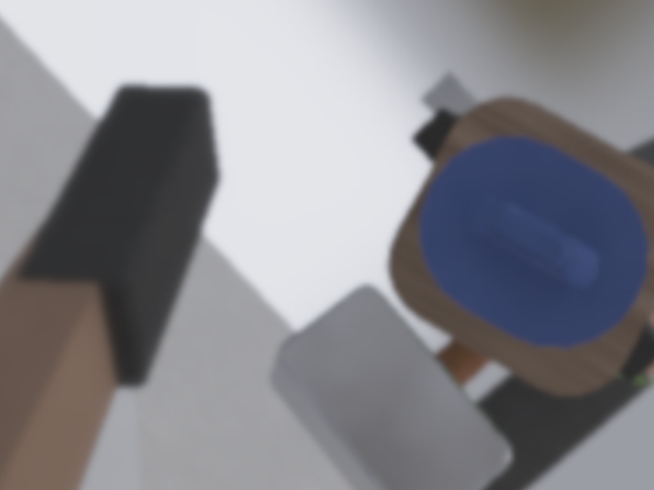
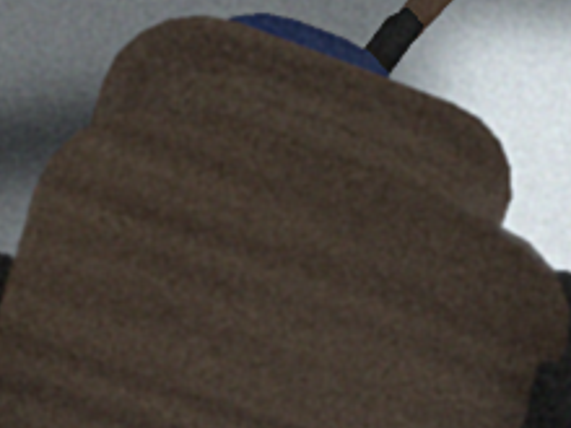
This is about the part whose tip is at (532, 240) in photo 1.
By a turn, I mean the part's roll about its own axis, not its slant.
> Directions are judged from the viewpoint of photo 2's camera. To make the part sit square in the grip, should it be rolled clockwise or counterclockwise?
counterclockwise
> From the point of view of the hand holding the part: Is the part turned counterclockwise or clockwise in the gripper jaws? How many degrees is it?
clockwise, 19°
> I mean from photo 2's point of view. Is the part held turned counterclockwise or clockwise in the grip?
clockwise
